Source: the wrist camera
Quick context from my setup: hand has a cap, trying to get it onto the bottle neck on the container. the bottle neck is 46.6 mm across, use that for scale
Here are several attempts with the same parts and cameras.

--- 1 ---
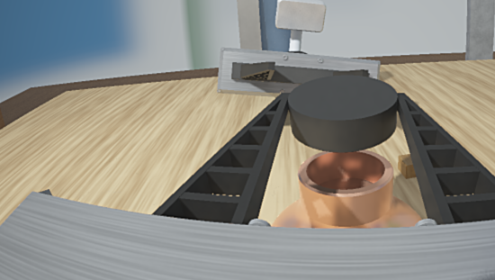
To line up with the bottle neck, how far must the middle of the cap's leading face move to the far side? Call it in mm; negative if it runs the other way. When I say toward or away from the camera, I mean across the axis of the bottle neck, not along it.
-8.9
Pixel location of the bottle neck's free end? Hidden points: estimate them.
(345, 168)

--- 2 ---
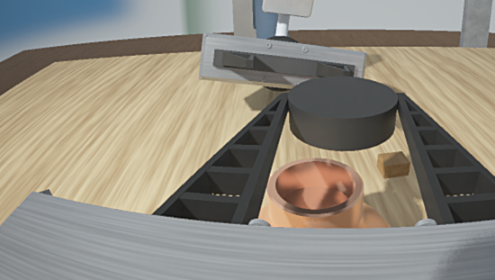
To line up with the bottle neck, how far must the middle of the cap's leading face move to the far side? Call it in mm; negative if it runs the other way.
-16.0
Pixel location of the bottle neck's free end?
(315, 183)

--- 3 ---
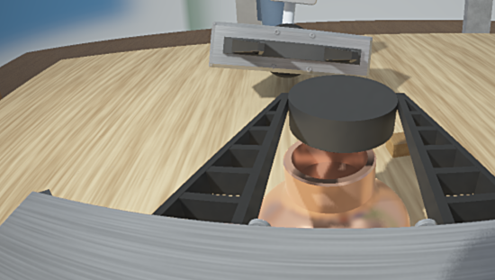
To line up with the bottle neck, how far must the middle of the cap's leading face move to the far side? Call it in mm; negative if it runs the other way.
-4.2
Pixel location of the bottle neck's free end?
(329, 155)

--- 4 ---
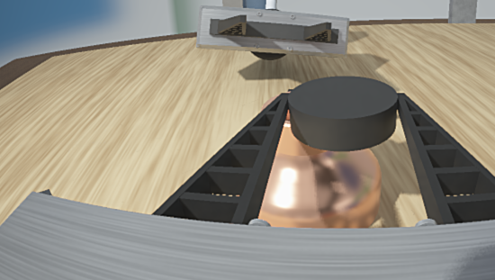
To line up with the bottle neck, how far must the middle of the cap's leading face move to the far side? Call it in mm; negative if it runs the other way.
+24.3
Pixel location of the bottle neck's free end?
(302, 105)

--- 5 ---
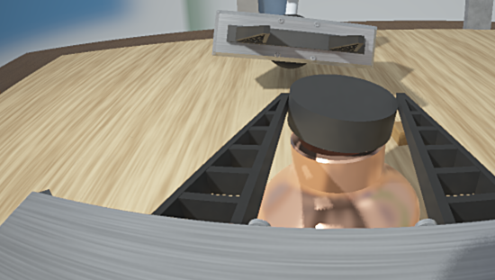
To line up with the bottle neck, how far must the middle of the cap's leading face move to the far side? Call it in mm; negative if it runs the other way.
-2.6
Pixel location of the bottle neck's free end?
(338, 134)

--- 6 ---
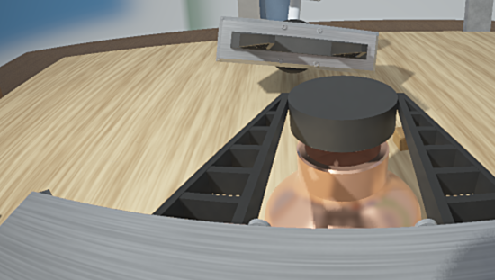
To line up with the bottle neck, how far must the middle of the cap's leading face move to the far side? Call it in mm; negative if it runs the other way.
0.0
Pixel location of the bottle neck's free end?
(342, 144)
